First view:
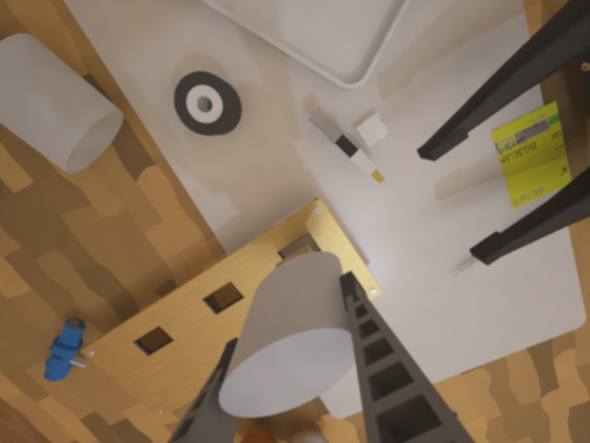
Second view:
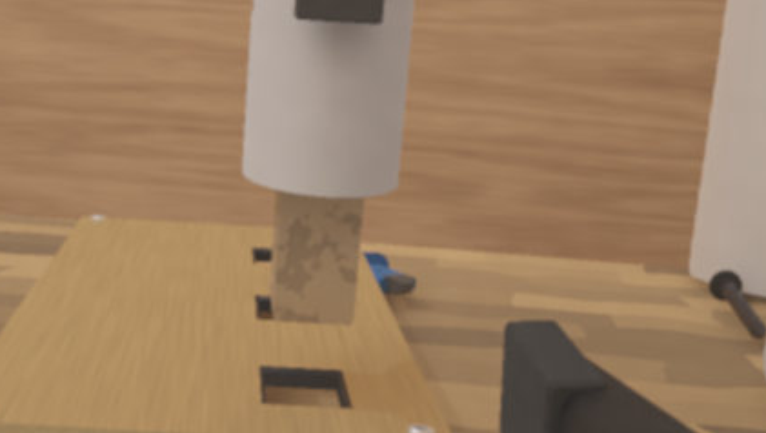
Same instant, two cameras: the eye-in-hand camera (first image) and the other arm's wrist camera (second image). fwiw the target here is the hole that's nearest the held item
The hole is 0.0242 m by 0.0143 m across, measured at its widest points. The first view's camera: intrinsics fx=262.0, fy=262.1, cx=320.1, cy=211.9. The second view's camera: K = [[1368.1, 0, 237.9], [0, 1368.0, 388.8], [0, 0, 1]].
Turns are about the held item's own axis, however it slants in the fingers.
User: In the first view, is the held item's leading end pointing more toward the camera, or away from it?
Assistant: Away
